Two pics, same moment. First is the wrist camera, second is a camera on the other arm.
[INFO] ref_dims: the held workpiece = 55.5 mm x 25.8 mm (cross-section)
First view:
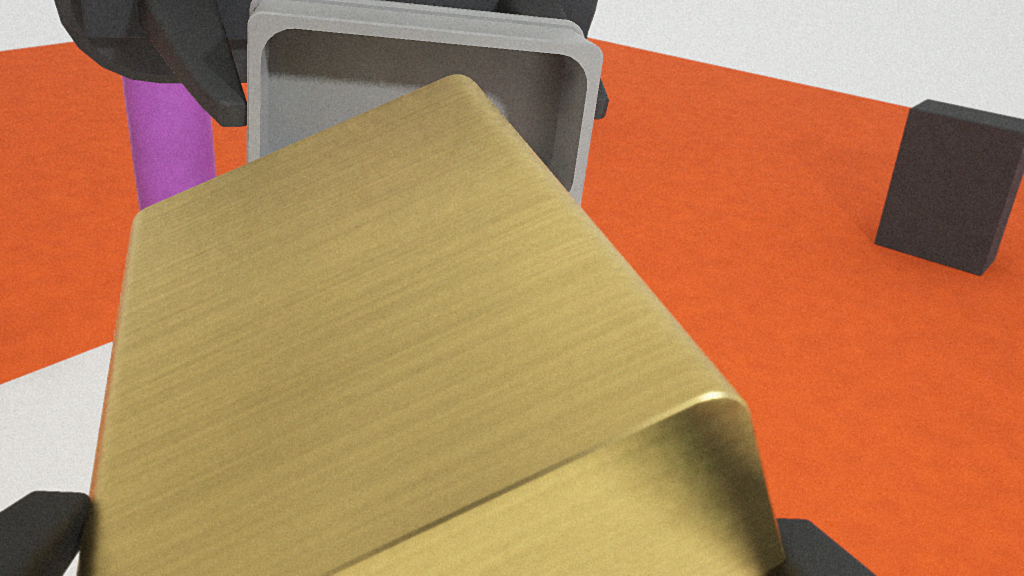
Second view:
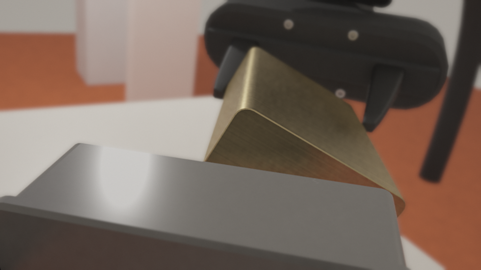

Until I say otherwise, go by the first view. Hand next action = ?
Swing the held workpiece's back end 6.7 degrees left and 6.0 degrees up in the image, pivoting on its leading end. Roll it 27.2 degrees clockwise, as seen from its back end. Shift the held workpiece 17 mm right and 6 mm up in the image. Then slide it straight in.
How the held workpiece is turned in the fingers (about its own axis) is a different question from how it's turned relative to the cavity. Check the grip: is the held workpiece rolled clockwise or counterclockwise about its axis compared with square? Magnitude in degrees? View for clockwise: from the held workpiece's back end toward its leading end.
23.9 degrees counterclockwise
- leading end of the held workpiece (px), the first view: (334, 212)
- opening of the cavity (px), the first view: (425, 123)
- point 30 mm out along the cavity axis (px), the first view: (441, 168)
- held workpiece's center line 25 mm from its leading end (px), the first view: (357, 290)
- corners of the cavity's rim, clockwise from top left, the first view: (261, 25), (591, 57), (569, 209), (259, 190)
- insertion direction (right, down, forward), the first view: [-0.17, -0.40, 0.90]
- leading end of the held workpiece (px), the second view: (302, 189)
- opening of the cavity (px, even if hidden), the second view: (221, 232)
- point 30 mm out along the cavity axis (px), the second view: (247, 161)
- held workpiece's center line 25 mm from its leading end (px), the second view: (297, 152)
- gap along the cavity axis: 32 mm
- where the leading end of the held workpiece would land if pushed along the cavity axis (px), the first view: (336, 157)
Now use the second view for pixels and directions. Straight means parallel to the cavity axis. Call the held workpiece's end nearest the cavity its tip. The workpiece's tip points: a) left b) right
b
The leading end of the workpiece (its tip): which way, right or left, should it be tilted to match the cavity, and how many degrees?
Left, 6.8°
